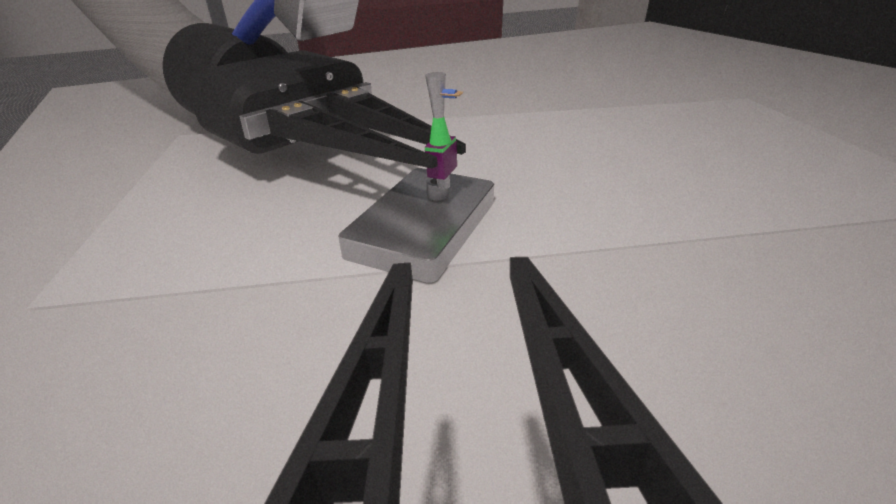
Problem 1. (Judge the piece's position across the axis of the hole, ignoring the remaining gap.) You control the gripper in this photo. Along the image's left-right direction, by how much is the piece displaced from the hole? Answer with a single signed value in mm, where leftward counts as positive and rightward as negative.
-3.4 mm
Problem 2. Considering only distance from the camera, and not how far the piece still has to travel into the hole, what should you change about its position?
Move it farther from the camera
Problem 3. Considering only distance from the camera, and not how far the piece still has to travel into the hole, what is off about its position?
It is too close to the camera
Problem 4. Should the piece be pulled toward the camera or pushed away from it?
pushed
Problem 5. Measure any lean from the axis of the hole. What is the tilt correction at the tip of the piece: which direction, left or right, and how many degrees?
Left, 2.8°
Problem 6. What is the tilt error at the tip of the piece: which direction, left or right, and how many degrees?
Right, 2.8°
